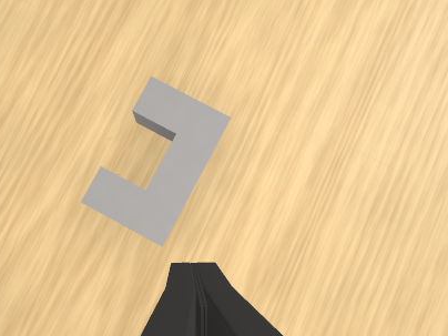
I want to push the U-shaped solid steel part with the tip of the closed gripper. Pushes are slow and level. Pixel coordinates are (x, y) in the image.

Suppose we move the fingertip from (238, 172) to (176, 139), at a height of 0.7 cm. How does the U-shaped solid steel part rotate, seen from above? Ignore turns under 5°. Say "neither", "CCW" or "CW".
CCW

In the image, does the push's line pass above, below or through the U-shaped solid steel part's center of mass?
Above it

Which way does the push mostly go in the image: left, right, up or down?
left
